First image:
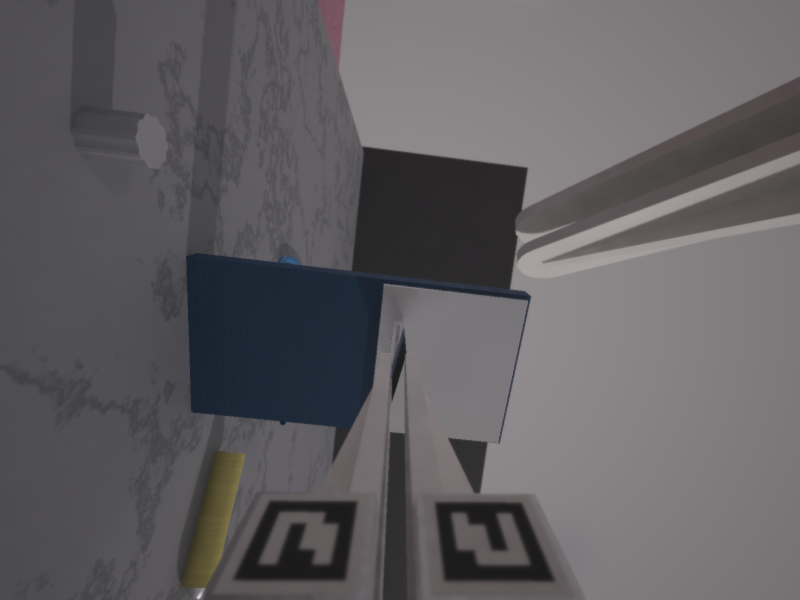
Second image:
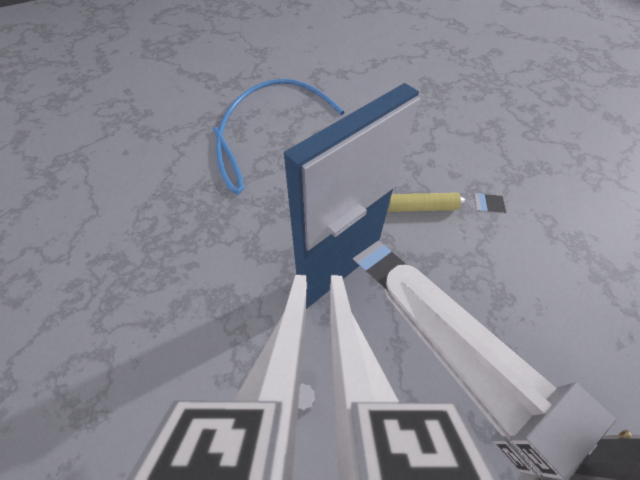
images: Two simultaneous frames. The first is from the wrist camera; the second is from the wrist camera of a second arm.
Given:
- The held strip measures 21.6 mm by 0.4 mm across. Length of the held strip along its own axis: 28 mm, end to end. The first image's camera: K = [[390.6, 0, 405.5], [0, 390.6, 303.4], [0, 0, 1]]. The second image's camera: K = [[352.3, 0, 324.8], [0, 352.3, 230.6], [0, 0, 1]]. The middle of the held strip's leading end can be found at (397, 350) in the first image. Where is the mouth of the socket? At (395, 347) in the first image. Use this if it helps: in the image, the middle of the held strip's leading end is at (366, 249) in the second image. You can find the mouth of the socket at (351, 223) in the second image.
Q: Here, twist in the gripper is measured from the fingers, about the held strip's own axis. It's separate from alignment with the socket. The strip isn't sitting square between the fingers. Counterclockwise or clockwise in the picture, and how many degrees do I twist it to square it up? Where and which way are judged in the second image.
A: Counterclockwise, 15°
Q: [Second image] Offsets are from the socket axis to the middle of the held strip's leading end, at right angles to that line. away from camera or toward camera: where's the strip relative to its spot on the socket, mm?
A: toward camera, 3 mm
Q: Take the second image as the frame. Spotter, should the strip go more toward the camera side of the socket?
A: No
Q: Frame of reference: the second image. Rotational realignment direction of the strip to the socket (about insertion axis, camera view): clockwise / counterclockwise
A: counterclockwise
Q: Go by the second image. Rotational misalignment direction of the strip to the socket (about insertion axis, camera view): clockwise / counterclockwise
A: clockwise
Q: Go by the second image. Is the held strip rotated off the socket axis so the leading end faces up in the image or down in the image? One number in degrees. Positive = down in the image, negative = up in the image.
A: 1
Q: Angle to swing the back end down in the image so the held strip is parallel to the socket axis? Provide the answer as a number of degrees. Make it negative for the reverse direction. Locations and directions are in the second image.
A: 1
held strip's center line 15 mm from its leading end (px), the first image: (397, 366)
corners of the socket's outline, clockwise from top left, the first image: (397, 324), (399, 325), (394, 369), (391, 369)
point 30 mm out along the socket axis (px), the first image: (394, 377)
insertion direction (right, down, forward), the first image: [-0.01, -0.27, 0.96]
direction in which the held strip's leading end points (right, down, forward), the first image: [-0.03, -0.28, 0.96]
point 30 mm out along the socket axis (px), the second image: (388, 256)
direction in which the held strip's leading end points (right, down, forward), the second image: [-0.67, -0.61, 0.43]
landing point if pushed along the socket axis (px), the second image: (343, 229)
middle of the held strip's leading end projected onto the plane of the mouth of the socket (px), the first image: (397, 335)
